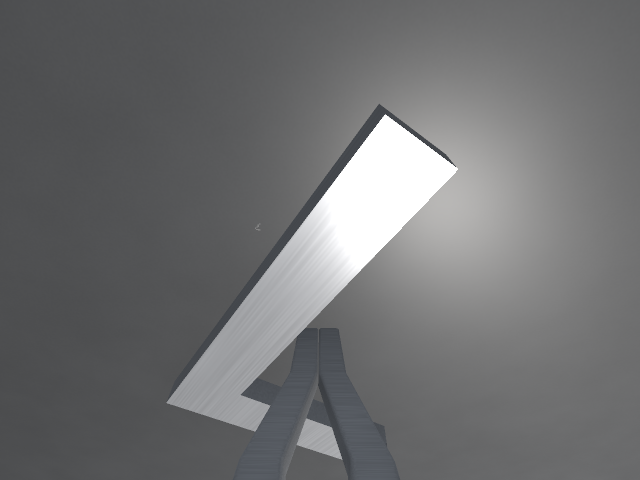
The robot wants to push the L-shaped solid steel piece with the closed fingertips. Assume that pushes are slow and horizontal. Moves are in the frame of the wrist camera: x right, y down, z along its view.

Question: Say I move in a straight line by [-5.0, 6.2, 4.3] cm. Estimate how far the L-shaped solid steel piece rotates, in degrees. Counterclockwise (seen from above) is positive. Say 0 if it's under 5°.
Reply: 0

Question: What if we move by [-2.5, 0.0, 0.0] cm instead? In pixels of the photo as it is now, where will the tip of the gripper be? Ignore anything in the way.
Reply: [260, 336]

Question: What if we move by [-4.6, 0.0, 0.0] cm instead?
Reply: [209, 336]
